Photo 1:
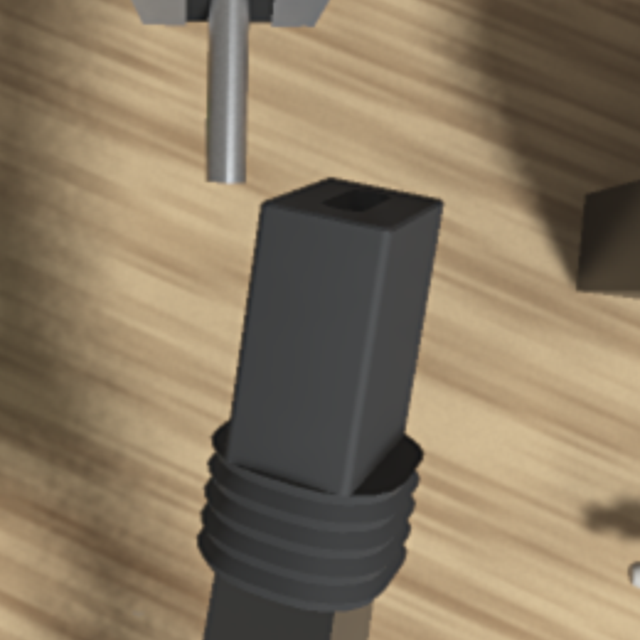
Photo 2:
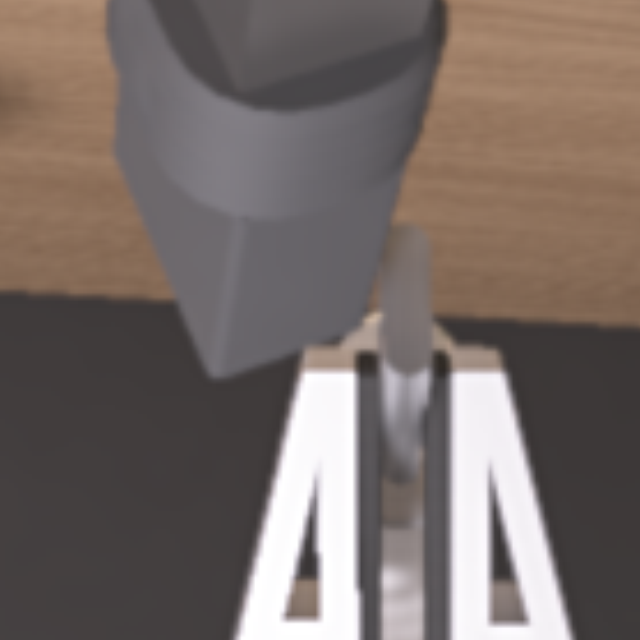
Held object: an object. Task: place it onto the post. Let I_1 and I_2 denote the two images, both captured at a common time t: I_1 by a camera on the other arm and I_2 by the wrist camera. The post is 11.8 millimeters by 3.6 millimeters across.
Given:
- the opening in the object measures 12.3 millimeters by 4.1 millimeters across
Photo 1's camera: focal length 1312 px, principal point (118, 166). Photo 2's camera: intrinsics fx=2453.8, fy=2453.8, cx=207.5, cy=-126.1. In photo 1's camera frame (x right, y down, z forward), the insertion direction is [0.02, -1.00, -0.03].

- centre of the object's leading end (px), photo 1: (357, 200)
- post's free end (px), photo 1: (224, 180)
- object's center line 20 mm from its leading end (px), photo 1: (325, 400)
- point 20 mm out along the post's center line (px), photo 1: (220, 396)
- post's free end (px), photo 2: (406, 298)
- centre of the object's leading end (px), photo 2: (236, 235)
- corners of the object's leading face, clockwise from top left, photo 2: (109, 147), (258, 99), (368, 328), (211, 383)
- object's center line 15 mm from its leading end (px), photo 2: (252, 135)
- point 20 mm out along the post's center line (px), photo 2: (413, 204)
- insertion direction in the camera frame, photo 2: [0.05, 0.47, 0.88]
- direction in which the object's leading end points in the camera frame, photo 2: [-0.07, 0.58, 0.81]
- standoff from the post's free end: 1.8 mm
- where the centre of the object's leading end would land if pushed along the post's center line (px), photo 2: (237, 244)
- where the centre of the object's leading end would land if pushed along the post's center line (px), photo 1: (357, 180)
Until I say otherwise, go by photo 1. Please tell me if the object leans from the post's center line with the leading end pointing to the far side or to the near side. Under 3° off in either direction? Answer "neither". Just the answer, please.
near side
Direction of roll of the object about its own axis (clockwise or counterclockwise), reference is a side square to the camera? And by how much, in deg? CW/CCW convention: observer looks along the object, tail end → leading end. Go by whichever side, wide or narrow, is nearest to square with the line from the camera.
15° counterclockwise
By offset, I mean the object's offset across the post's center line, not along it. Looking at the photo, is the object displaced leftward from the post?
No
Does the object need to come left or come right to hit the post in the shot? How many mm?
Left, 12.3 mm
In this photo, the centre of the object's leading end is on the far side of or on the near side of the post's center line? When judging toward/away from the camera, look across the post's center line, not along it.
far side
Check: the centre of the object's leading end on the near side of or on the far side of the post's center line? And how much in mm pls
5.2 mm to the far side
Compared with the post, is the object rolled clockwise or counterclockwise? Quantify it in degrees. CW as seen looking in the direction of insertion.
23° counterclockwise
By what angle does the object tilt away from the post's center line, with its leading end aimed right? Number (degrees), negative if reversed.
7
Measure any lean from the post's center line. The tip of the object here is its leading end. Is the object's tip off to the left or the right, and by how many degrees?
The right, 7°
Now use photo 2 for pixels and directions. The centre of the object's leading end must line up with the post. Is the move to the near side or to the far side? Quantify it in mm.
4.5 mm to the near side
